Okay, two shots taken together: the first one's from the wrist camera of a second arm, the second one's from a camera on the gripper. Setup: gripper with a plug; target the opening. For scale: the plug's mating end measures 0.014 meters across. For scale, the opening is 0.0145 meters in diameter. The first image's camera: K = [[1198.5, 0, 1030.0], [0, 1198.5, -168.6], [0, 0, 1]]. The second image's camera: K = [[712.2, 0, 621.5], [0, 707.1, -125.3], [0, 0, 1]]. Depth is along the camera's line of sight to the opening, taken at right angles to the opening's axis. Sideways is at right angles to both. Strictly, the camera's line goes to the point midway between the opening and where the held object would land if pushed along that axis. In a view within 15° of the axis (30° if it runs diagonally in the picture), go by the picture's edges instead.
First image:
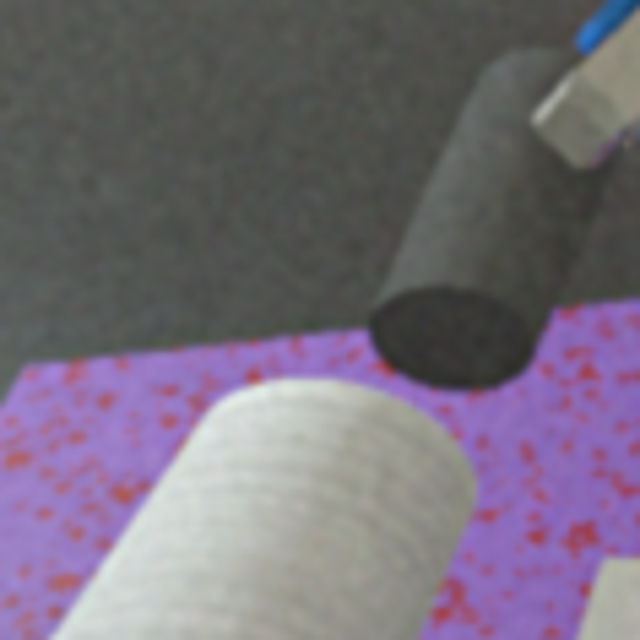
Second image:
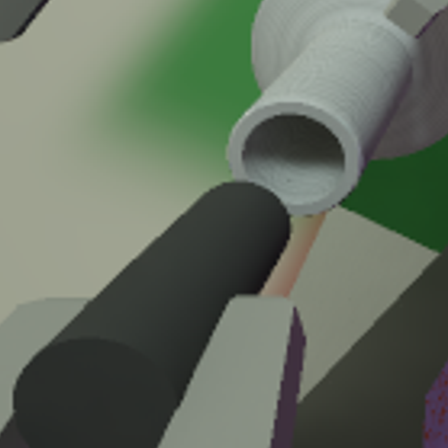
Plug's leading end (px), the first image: [452, 341]
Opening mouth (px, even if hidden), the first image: [341, 468]
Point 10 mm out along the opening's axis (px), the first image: [406, 349]
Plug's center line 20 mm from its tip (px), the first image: [532, 157]
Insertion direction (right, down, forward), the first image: [0.01, 0.45, -0.90]
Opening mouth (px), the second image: [293, 159]
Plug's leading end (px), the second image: [241, 225]
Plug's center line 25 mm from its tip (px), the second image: [107, 395]
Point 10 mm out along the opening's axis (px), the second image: [260, 206]
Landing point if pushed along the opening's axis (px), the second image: [278, 174]
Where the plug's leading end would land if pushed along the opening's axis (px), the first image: [388, 466]

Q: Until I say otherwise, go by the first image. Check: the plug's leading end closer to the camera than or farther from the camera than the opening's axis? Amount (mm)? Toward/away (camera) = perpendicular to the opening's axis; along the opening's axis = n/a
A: Closer, 2 mm

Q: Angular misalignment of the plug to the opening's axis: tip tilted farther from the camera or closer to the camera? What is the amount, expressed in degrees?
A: Farther, 1 degree

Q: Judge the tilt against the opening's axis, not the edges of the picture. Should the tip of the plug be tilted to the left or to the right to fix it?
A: The tip should be tilted to the left.

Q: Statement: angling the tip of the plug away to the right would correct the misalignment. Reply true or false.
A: false

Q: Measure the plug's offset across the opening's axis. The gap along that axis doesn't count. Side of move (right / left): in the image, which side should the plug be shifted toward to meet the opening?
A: Left

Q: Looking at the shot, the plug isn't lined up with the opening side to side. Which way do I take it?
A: Left
